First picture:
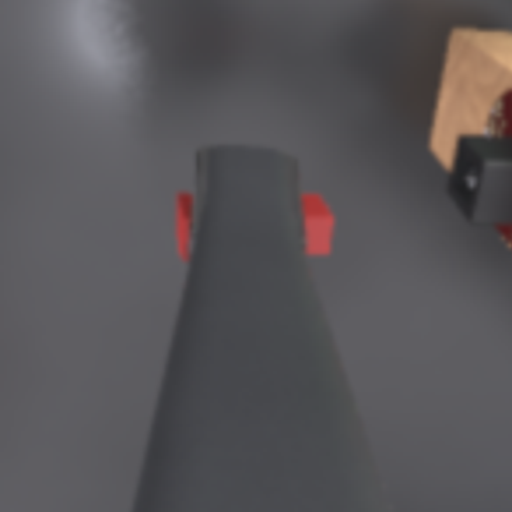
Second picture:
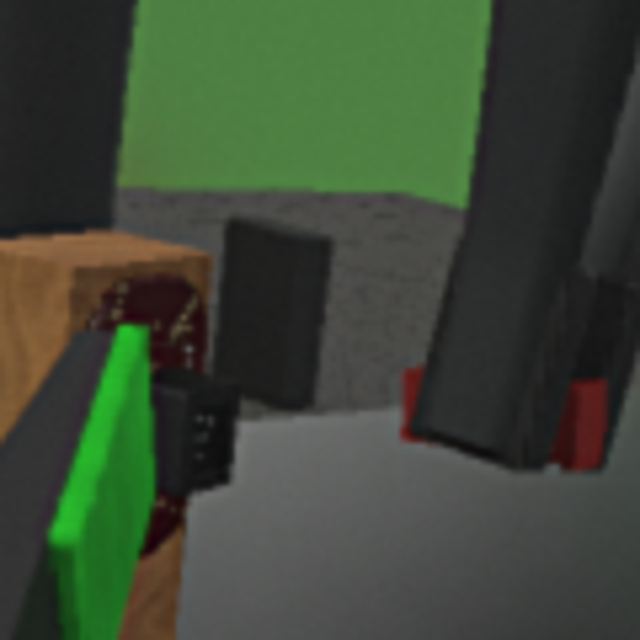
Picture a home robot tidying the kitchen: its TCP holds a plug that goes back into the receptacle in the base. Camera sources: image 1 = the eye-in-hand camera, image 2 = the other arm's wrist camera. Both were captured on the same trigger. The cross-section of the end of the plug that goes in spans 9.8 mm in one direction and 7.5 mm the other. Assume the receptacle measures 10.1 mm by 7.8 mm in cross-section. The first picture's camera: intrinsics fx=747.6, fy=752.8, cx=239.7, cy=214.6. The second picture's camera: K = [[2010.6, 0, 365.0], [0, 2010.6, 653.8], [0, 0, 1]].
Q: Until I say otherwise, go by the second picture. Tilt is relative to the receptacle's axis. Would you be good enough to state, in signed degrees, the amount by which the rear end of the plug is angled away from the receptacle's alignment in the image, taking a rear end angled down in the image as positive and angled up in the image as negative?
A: -5°

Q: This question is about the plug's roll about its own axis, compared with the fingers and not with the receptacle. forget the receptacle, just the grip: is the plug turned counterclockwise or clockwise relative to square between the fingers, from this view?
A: counterclockwise

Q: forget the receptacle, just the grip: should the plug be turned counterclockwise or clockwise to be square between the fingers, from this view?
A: clockwise

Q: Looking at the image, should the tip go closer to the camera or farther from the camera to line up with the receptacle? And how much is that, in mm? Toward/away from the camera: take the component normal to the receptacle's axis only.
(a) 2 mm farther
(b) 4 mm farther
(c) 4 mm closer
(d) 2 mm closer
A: d

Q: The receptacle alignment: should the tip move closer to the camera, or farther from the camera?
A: Closer

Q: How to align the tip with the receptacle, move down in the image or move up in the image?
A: Down

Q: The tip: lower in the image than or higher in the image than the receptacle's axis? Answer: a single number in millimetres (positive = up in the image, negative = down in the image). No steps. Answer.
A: 13
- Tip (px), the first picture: (324, 223)
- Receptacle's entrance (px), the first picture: (464, 177)
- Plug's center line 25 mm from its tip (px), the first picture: (189, 225)
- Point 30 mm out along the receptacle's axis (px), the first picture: (316, 172)
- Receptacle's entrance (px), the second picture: (210, 439)
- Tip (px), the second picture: (415, 401)
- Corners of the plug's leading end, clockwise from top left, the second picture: (402, 369), (430, 362), (427, 432), (399, 439)
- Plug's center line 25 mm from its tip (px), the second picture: (578, 424)
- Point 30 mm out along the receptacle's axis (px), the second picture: (384, 489)
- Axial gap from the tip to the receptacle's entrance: 30 mm
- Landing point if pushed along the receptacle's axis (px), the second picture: (238, 355)
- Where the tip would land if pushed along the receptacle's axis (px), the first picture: (480, 227)

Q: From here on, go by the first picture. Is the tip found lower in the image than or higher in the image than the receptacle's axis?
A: Lower
